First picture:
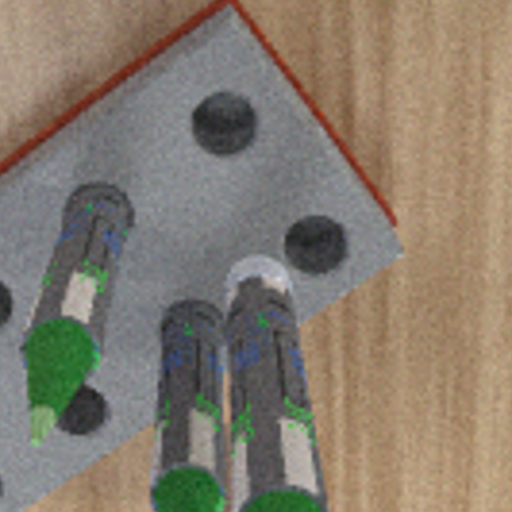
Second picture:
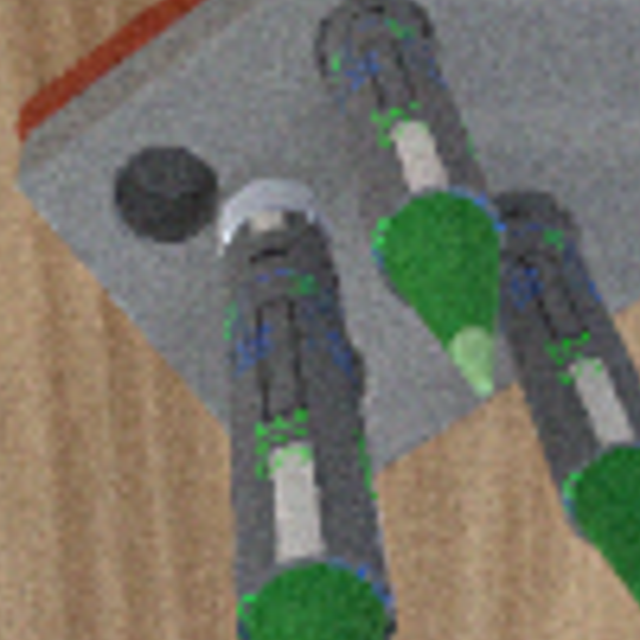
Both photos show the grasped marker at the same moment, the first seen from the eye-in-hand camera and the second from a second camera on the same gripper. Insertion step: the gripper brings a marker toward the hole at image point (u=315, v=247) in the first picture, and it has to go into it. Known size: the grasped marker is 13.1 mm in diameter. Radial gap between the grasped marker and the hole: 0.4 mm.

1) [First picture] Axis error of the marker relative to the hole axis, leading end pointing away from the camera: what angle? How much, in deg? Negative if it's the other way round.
0
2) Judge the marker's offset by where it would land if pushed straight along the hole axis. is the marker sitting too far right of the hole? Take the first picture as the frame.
no
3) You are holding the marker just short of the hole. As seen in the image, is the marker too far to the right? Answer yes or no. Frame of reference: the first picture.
No
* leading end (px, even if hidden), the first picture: (257, 284)
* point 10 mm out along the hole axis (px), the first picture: (319, 262)
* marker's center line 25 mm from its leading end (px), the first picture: (262, 333)
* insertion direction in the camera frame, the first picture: [0.00, -0.46, 0.89]
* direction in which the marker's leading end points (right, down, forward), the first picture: [0.00, -0.46, 0.89]
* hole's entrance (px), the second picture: (167, 198)
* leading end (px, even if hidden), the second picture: (274, 225)
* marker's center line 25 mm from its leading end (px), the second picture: (283, 306)
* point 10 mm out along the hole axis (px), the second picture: (166, 225)
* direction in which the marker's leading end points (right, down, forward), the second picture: [0.00, -0.46, 0.89]
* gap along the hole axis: 16.5 mm
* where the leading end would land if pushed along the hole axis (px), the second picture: (269, 180)
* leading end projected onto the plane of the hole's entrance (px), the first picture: (254, 256)
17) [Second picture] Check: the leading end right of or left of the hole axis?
right
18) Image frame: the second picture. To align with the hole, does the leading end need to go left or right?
left
